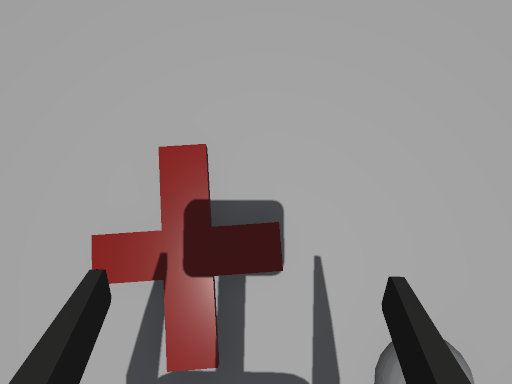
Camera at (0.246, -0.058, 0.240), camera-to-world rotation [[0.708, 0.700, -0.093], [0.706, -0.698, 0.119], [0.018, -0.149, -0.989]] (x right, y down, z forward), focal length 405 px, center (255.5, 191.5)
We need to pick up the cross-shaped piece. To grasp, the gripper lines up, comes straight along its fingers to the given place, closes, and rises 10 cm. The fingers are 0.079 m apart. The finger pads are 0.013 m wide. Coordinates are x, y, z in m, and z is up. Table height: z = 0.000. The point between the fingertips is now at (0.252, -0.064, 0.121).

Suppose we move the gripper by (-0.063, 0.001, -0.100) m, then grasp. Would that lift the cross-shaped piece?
No.

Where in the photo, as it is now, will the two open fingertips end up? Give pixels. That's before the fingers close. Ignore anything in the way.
(94, 183) and (240, 187)

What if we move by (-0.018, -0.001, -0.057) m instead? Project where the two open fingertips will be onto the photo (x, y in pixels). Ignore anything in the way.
(123, 244) and (307, 249)

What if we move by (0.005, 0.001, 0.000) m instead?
(122, 293) and (399, 299)

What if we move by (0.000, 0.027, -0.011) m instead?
(183, 220) and (428, 226)

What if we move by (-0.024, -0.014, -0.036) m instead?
(71, 257) and (282, 262)

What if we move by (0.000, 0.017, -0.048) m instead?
(180, 243) and (374, 248)

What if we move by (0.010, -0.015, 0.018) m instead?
(62, 365) and (399, 372)

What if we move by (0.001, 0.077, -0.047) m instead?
(285, 144) and (471, 150)

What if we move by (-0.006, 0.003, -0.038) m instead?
(136, 259) and (345, 264)
